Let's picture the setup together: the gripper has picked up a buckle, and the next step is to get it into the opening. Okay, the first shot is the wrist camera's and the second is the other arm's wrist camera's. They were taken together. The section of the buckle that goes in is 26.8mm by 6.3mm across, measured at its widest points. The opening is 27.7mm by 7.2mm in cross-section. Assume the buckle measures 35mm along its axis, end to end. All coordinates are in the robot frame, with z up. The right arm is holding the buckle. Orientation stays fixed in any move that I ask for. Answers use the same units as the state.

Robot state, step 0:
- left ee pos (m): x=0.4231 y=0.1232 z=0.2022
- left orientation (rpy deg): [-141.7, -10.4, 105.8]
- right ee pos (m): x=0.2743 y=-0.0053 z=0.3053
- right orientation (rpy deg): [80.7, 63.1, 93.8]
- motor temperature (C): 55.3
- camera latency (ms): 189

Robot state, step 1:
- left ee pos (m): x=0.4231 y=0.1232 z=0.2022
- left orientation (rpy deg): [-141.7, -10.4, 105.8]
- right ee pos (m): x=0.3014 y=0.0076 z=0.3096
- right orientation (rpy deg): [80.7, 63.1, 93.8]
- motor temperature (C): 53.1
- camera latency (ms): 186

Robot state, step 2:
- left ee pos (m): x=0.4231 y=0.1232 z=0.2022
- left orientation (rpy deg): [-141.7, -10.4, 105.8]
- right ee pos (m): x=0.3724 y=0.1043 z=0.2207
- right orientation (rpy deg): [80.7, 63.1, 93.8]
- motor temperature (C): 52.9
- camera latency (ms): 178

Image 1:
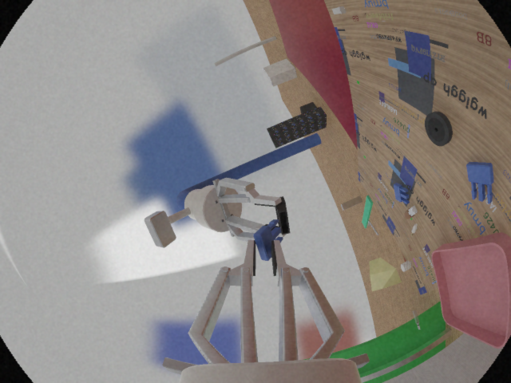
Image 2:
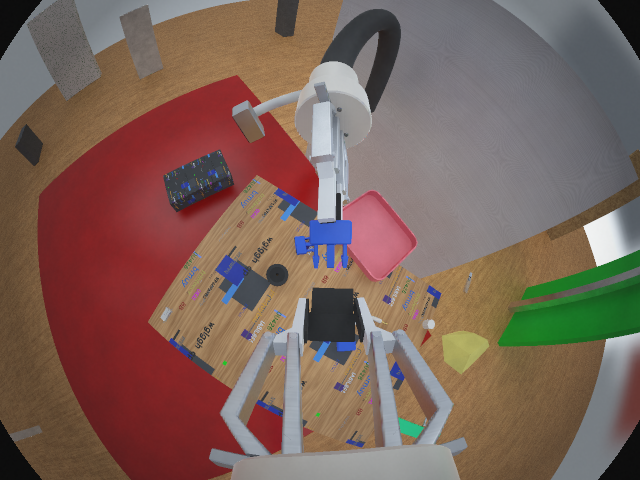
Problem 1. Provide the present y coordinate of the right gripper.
0.1043 m
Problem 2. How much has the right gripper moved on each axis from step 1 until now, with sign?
x=0.0710 y=0.0967 z=-0.0889
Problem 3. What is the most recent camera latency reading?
178 ms
